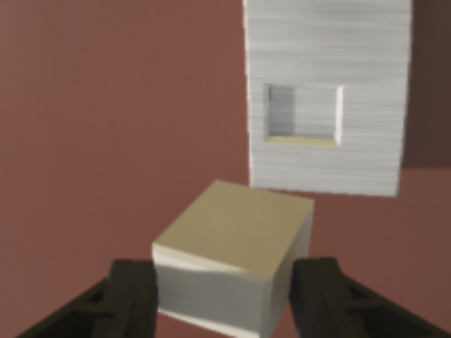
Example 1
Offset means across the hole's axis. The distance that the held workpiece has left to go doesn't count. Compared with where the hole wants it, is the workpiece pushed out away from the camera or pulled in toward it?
Pulled in
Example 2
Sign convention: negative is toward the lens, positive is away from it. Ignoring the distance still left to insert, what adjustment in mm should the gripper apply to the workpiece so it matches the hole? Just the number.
9.5
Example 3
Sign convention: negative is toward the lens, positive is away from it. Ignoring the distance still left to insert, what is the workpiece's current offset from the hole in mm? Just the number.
-9.5
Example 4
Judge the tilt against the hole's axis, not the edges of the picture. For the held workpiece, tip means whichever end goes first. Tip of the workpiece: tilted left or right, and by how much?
Right by 10°
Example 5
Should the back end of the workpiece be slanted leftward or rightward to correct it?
It should be slanted rightward.
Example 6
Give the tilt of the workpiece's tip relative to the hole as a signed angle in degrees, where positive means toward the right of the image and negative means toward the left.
+10°
